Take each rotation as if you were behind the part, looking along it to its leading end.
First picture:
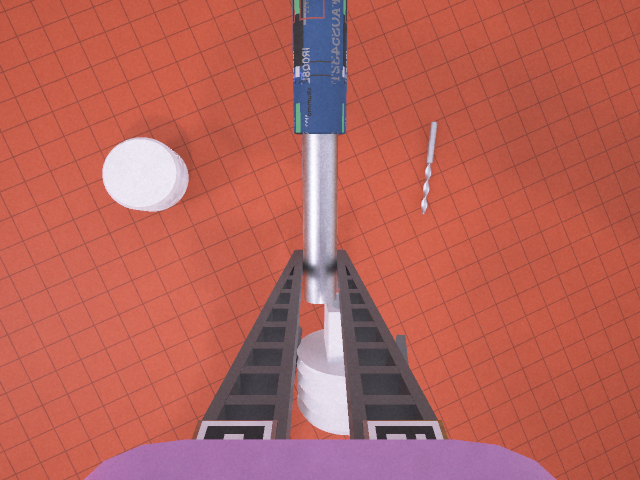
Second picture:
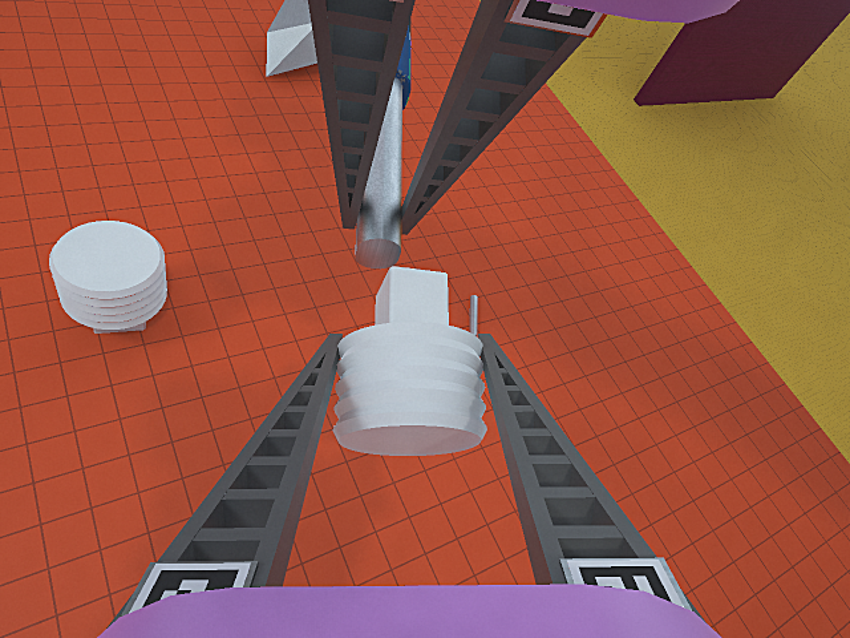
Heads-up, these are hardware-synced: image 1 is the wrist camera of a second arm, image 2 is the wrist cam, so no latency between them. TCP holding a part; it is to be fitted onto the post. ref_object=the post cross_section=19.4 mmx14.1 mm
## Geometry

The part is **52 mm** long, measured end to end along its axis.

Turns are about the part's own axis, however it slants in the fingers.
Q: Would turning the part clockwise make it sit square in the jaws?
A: No

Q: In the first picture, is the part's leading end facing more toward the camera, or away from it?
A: Toward

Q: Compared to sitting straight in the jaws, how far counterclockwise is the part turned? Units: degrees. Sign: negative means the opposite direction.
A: -15
